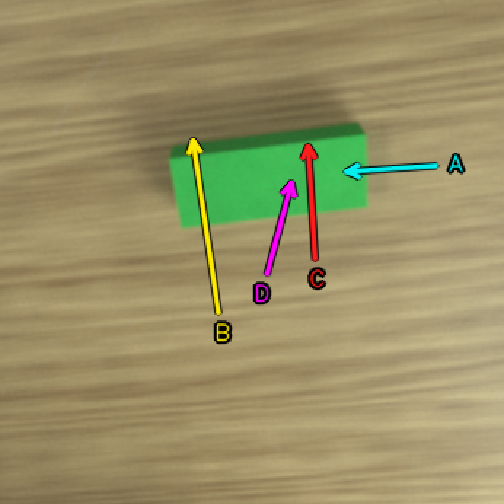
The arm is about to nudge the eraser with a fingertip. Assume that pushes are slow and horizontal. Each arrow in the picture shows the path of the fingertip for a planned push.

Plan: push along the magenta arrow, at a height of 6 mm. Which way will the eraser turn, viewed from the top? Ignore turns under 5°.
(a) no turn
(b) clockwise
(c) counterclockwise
c

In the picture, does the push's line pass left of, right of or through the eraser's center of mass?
Right of it

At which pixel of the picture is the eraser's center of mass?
(268, 176)

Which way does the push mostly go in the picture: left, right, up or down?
up
